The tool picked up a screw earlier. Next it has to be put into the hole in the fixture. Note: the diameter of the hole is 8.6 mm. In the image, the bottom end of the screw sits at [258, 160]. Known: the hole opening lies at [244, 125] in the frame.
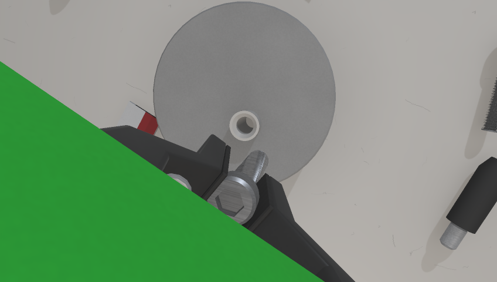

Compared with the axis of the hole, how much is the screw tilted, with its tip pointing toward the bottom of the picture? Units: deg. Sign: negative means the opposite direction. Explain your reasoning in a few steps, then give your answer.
Tip at [258, 160]
30 mm back along its center line: [242, 182]
If it were straight, that would be at [242, 182]
The difference has a component of 0.0 px toward the bottom of the picture
At about 3.45 px/mm, that's 0.0 / 3.45 = 0.0 mm
Its tail end leans asin(0.0 / 30) = 0° that way
Final answer: 0

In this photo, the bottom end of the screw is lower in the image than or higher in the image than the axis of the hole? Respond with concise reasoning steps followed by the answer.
Tip at [258, 160], hole at [244, 125]
Gap along the axis ≈ 39.9 mm
Pushed straight in, it lands at [269, 142]
Its miss has a component of 16.3 px toward the bottom of the picture
Scale that way ≈ 2.06 px/mm
Offset = 16.3 / 2.06 = 7.9 mm
Final answer: Lower
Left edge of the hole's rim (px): [235, 125]
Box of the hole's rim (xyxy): [235, 117, 253, 134]
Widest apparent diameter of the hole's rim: 18 px
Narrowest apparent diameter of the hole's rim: 17 px
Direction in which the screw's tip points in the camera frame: [0.17, -0.15, 0.97]
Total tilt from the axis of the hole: 0 degrees
